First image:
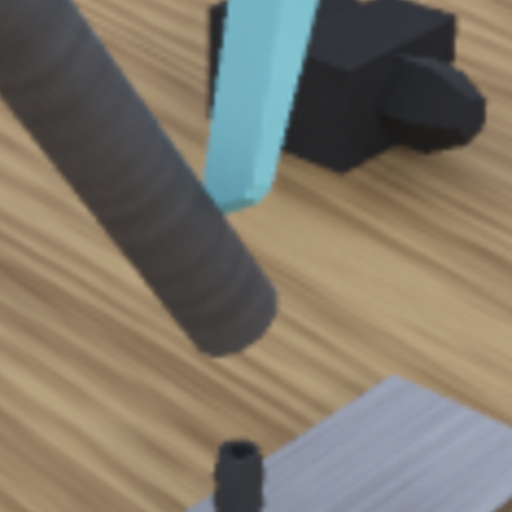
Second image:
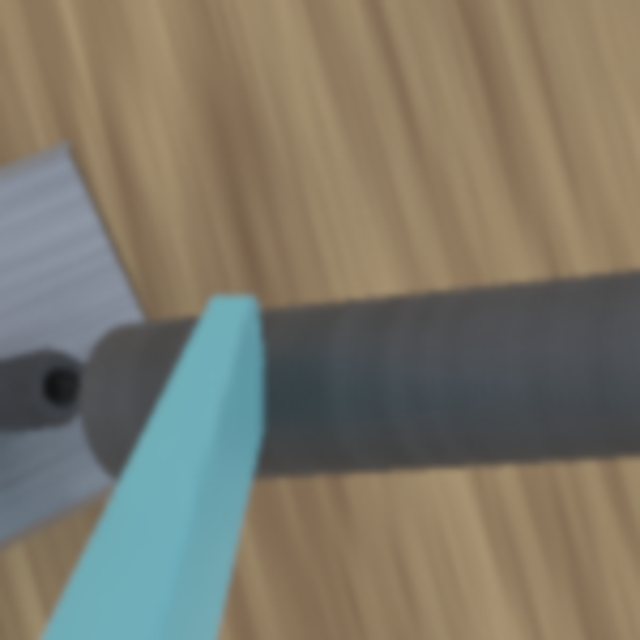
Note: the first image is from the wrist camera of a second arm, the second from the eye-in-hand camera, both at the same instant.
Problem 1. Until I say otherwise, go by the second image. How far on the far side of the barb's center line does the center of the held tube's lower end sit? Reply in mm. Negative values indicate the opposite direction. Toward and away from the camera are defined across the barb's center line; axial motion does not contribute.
0
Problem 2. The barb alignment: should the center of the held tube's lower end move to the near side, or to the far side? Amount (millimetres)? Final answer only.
0 mm
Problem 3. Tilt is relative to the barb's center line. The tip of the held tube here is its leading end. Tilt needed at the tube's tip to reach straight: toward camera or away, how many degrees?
Away, 32°
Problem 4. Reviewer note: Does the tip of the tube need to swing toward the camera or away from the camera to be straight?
The tip needs to swing 32° away from the camera.
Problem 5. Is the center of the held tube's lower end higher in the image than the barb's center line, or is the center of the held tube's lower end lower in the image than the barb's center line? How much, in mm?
Lower, 2 mm
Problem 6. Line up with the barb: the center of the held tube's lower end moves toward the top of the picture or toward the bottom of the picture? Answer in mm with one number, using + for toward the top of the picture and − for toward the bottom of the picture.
2
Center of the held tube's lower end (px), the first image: (236, 318)
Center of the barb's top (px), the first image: (239, 450)
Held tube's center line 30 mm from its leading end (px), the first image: (67, 92)
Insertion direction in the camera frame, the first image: [-0.03, 0.77, 0.64]
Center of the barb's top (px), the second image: (62, 386)
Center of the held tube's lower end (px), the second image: (130, 404)
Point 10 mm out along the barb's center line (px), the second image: (111, 378)
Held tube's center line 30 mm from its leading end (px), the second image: (606, 366)
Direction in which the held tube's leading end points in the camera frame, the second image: [-0.90, 0.10, 0.43]
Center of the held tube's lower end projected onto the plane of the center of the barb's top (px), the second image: (60, 413)
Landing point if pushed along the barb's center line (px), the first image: (233, 441)
